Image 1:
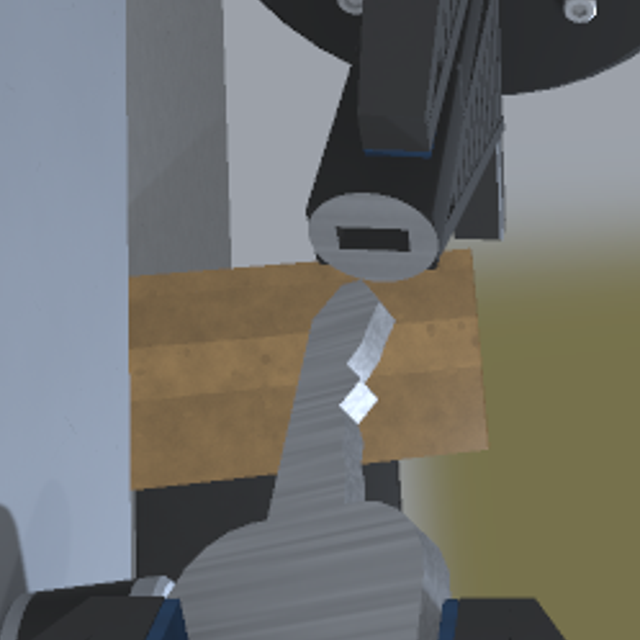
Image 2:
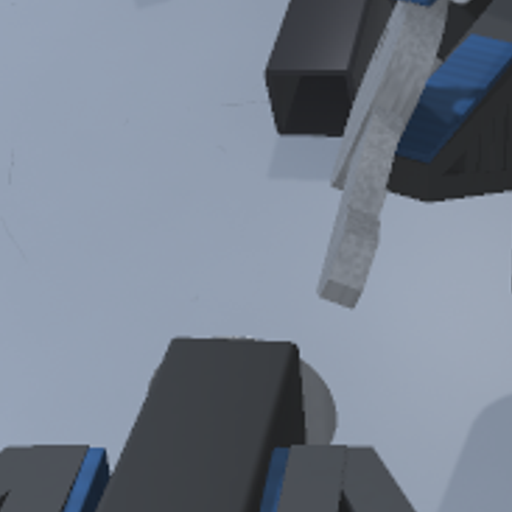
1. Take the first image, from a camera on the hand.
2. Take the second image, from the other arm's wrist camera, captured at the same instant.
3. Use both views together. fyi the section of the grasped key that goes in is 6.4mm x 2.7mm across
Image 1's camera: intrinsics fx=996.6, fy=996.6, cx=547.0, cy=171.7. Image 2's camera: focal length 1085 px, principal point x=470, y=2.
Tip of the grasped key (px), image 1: x=360, y=291
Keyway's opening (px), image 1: x=373, y=239
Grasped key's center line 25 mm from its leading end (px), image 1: x=304, y=584
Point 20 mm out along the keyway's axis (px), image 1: x=330, y=421
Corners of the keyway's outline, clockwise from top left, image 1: x=335, y=226, x=408, y=229, x=410, y=251, x=339, y=248
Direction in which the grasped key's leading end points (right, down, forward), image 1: [0.01, -0.69, 0.72]
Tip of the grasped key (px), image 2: x=341, y=294
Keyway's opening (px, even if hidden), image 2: x=241, y=411
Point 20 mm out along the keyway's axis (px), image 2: x=302, y=227
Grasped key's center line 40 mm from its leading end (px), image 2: x=401, y=36
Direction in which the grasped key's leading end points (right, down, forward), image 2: [-0.05, 0.44, -0.89]
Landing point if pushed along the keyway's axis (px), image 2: x=314, y=400
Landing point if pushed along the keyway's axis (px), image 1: x=380, y=204
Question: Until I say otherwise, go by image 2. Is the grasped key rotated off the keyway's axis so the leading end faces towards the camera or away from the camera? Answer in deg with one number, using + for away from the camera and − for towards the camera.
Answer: 2
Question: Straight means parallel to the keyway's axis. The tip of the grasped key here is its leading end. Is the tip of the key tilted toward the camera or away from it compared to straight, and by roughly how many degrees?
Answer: Away from the camera, 2°
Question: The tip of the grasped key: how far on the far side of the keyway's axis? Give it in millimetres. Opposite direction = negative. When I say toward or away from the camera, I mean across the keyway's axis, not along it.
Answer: -3
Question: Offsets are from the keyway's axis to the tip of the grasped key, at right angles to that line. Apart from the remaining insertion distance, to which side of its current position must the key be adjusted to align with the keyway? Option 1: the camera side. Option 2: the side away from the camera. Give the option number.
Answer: 2
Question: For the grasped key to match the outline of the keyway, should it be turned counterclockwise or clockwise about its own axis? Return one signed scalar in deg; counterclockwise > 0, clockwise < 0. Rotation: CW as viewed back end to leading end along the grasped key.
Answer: -23
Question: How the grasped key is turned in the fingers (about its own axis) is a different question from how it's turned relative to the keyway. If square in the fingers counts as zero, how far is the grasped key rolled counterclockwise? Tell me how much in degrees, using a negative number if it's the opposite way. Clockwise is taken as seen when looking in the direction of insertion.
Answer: 22
